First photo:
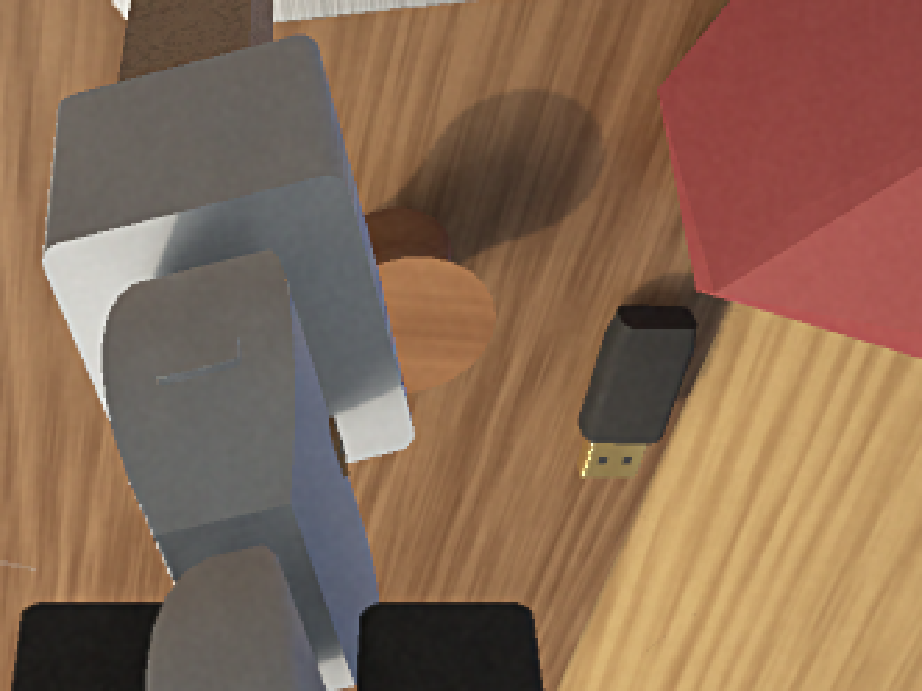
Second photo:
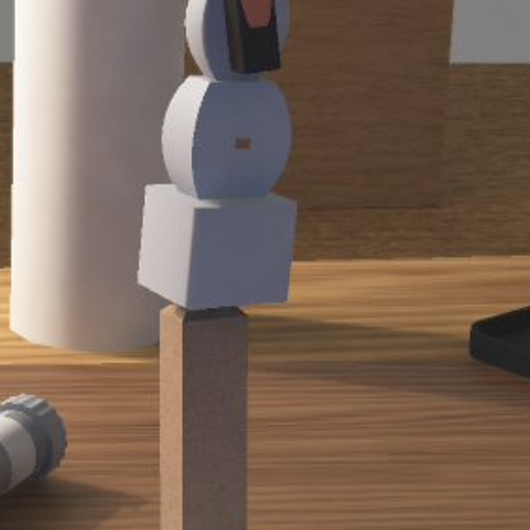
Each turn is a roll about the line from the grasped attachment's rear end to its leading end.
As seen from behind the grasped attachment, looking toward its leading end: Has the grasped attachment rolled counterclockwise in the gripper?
Yes
